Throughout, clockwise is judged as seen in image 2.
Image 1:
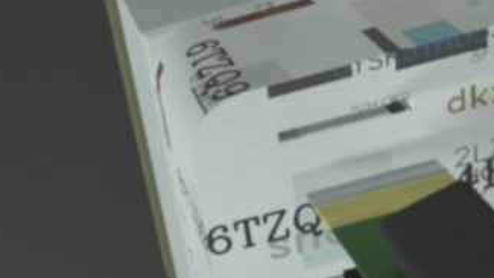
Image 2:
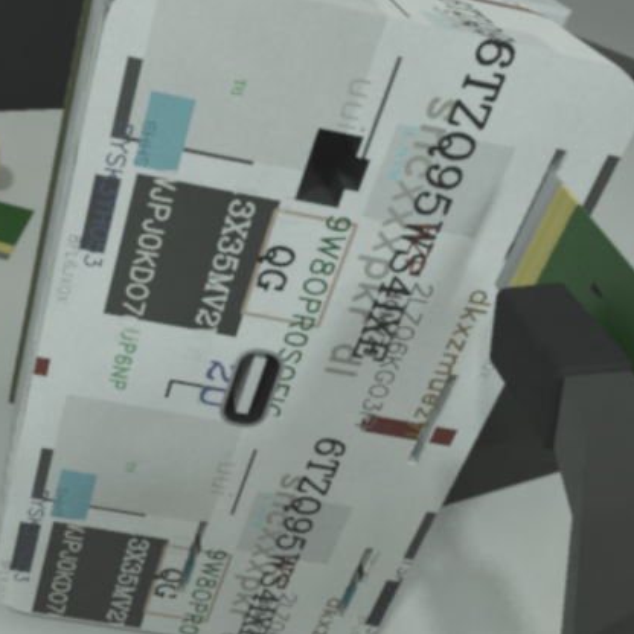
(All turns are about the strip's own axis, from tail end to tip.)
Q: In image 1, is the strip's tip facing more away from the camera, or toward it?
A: Away

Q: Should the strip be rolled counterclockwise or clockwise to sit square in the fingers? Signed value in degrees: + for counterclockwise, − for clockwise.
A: 18

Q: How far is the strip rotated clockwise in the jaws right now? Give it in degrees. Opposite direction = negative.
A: 18
